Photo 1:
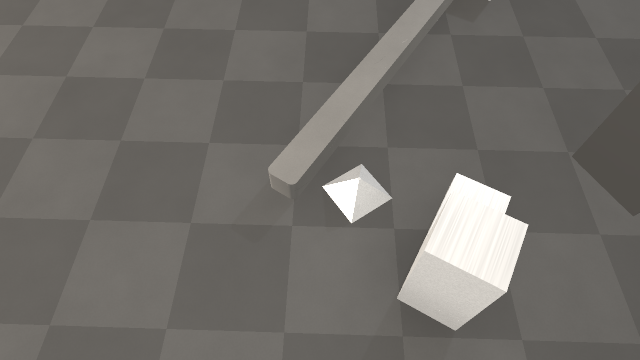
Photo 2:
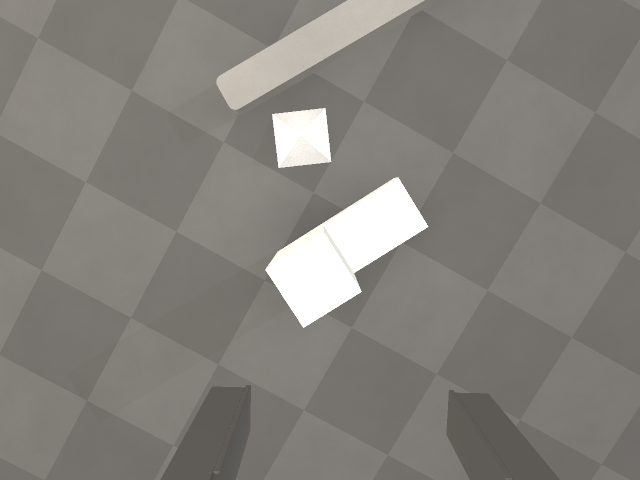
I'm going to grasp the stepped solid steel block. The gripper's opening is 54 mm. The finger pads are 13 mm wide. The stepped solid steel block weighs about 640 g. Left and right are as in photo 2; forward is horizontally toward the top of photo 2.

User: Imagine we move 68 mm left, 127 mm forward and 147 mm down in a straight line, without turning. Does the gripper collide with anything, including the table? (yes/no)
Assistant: yes
